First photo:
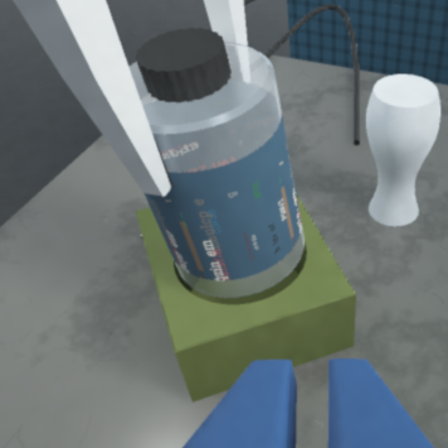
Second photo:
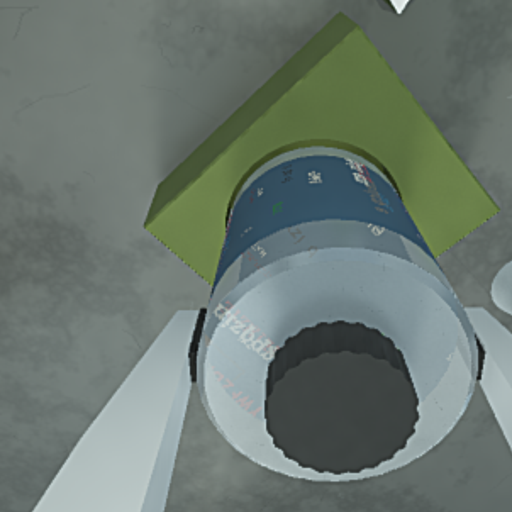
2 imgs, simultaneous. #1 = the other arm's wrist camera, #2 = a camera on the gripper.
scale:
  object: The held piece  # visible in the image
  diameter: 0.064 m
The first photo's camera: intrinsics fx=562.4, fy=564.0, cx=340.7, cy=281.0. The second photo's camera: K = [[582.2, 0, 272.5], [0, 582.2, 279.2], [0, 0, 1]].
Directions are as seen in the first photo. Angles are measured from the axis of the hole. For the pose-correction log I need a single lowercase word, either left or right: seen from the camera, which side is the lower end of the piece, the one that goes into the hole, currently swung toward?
right
